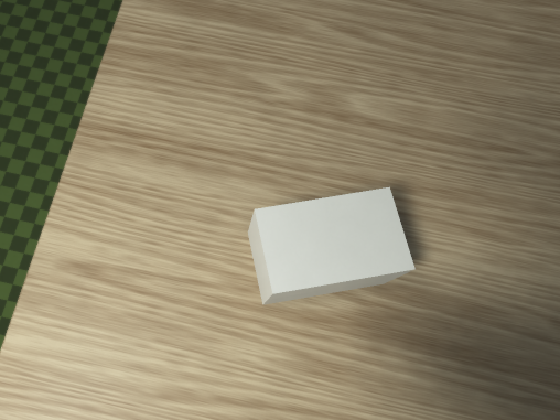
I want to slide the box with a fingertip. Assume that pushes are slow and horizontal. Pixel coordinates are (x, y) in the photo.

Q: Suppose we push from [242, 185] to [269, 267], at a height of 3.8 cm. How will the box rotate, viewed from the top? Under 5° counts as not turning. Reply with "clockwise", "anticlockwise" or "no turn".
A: anticlockwise

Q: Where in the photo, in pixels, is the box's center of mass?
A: [323, 249]

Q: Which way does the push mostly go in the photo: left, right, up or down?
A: down
